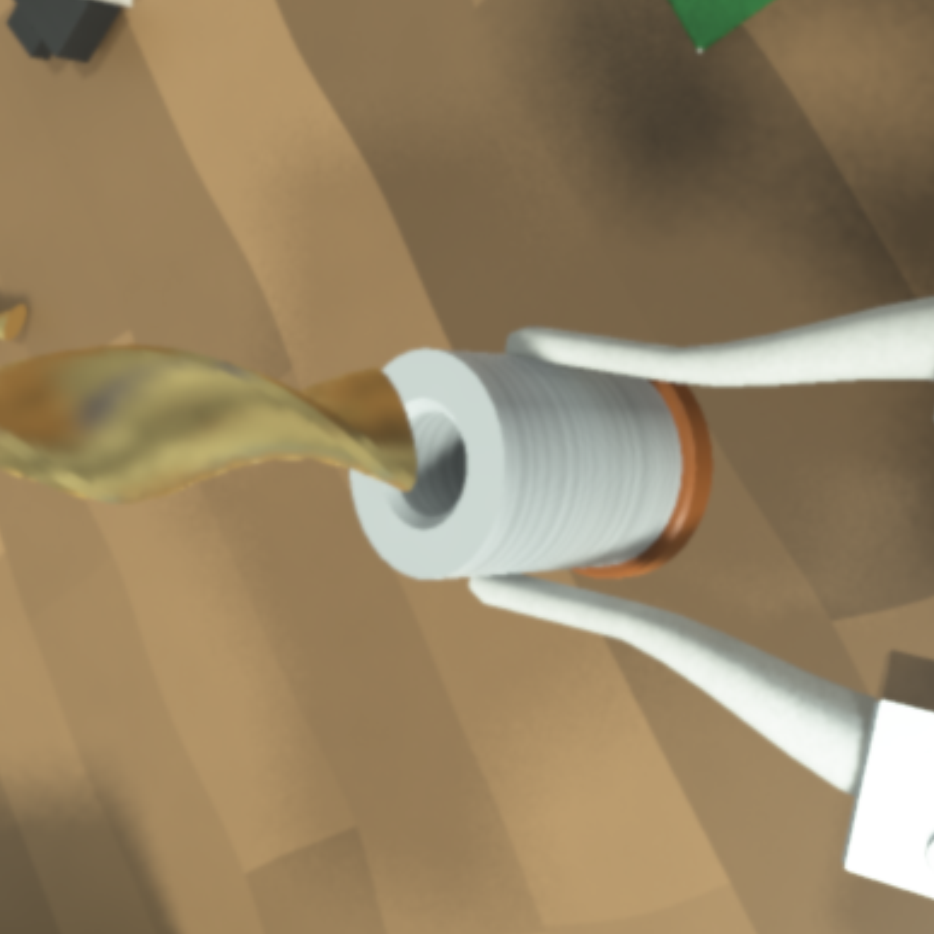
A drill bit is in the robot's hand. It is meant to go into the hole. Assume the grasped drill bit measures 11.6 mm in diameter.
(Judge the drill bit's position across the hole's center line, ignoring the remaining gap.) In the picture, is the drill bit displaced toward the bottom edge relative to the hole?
No
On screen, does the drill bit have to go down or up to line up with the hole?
Down
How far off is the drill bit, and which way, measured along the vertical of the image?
3.4 mm toward the top
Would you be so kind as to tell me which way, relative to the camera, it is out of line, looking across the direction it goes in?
Toward the camera
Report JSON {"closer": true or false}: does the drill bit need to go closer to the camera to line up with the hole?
{"closer": false}
